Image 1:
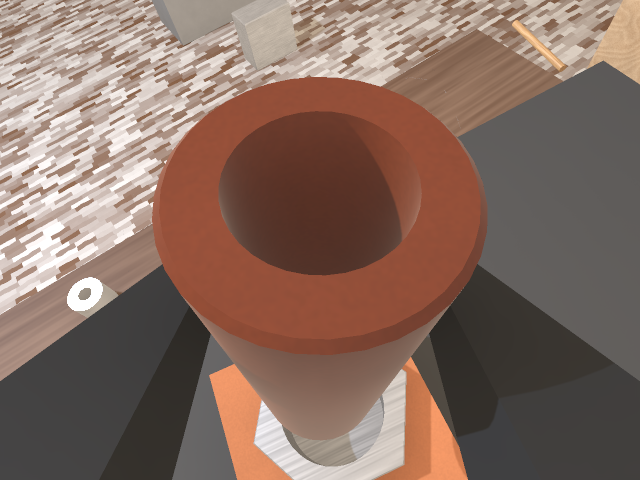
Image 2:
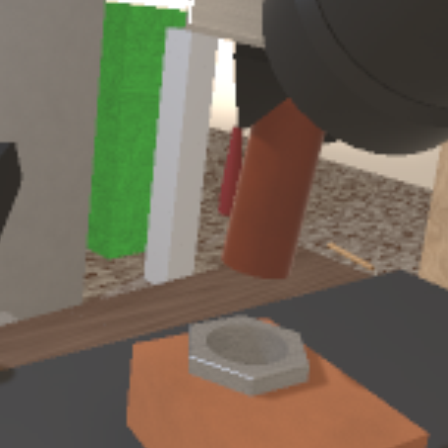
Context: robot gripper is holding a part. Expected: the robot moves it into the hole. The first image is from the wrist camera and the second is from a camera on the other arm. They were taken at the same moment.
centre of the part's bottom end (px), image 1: [319, 378]
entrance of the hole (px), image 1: [331, 407]
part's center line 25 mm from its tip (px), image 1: [319, 357]
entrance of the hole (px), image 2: [247, 343]
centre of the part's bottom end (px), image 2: [255, 264]
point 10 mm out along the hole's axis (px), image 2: [250, 323]
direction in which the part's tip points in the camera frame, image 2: [-0.22, 0.96, 0.17]
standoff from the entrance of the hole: 37.0 mm
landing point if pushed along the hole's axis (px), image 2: [246, 340]
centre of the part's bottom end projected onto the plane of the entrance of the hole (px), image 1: [331, 398]

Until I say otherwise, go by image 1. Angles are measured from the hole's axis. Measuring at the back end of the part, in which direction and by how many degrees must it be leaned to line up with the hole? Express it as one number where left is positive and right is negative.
+6°

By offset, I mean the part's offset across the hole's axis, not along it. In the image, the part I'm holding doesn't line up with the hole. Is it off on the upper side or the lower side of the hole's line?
upper

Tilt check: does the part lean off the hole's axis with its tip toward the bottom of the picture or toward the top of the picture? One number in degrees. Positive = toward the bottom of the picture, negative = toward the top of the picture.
0
